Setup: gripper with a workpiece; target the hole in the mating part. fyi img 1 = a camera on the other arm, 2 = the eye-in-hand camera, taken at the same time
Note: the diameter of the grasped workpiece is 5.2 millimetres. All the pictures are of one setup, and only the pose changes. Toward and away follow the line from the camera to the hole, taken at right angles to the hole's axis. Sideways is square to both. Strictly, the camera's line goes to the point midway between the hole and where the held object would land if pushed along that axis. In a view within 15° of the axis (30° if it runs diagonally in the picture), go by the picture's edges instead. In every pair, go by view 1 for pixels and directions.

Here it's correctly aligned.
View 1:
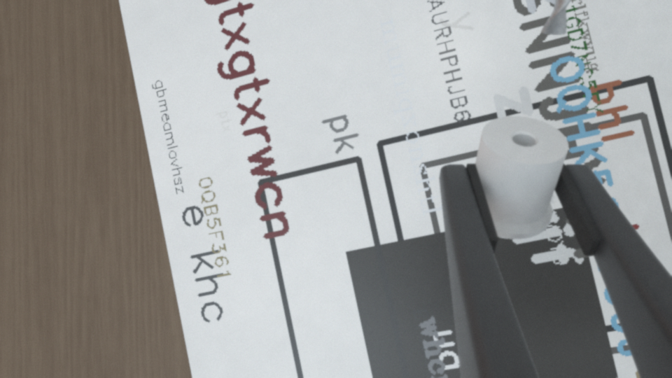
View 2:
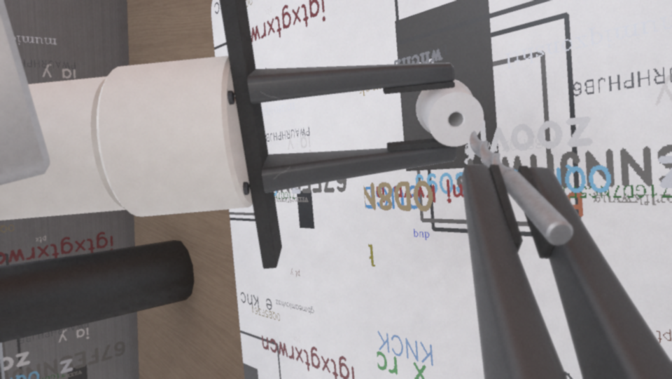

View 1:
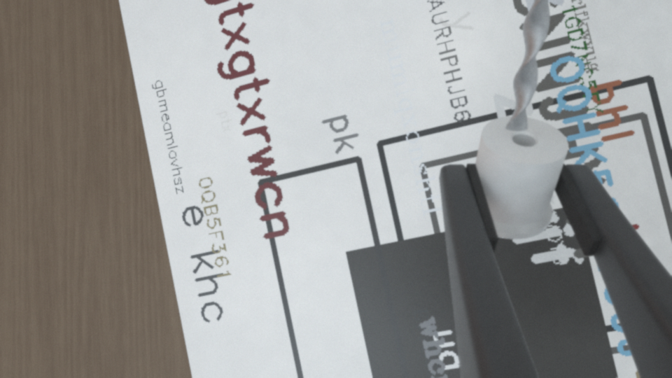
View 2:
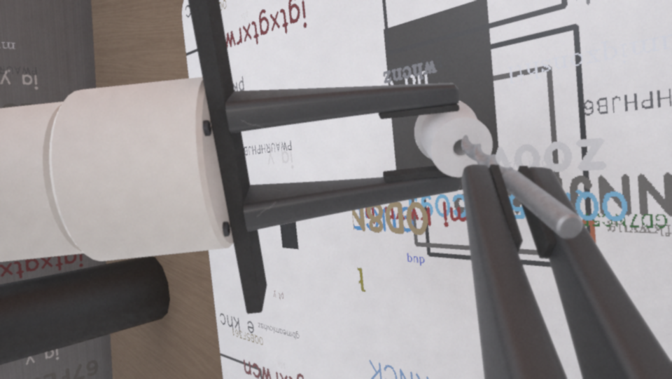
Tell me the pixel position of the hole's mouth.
(524, 138)

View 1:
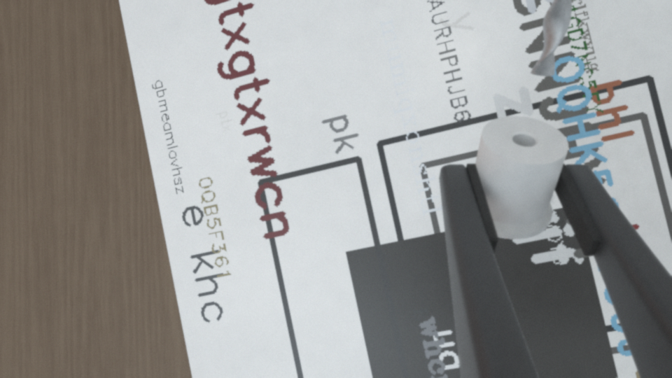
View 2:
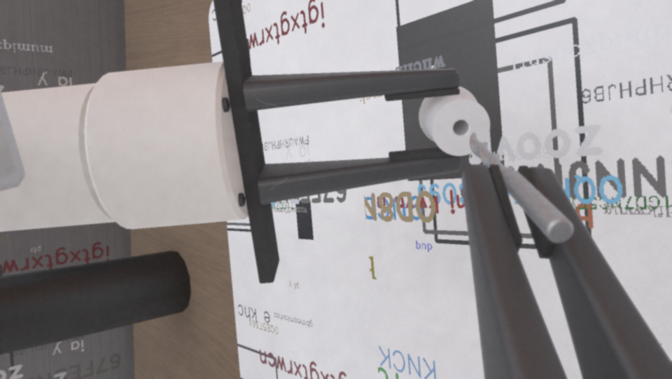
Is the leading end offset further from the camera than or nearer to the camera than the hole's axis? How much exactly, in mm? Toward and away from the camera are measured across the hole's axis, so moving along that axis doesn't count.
further, 0.1 mm
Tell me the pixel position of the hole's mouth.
(524, 138)

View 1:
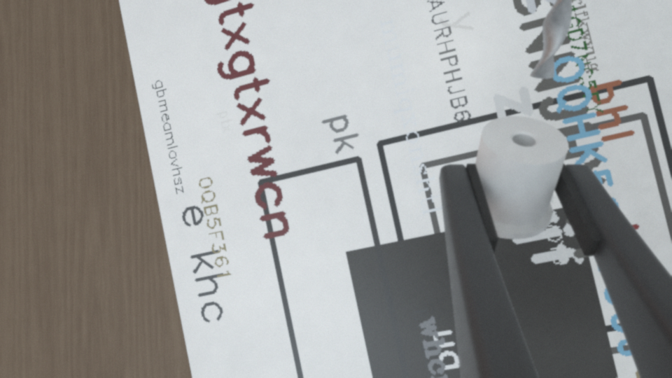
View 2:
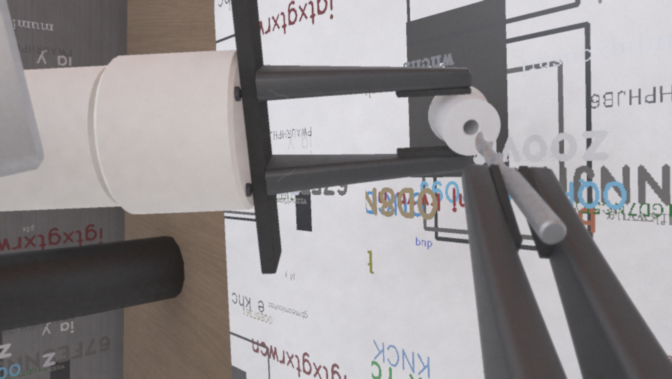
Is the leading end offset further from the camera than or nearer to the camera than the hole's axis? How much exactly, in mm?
nearer, 1.7 mm
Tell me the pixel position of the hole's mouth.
(524, 138)

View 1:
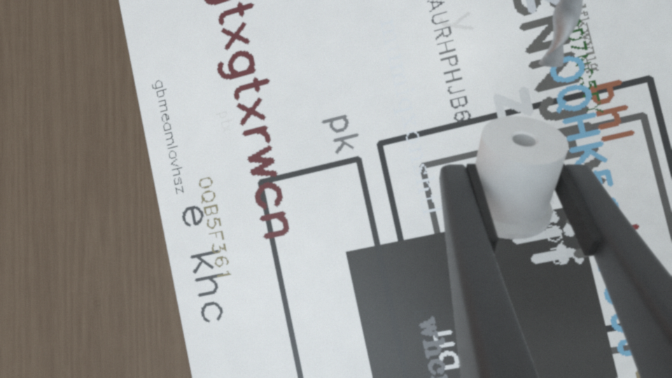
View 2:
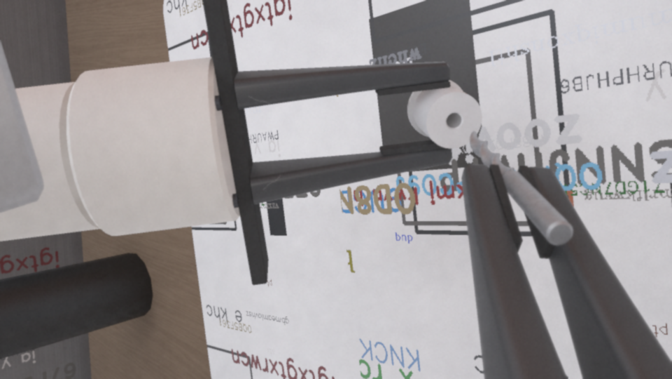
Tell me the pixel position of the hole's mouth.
(524, 138)
